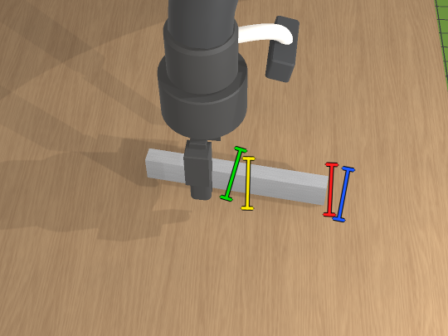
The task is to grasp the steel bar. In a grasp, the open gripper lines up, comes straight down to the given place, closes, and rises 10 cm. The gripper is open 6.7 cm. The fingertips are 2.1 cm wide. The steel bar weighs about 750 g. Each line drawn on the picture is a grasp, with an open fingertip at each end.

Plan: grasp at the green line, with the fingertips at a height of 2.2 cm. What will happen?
It's held firmly, and lifts cleanly.
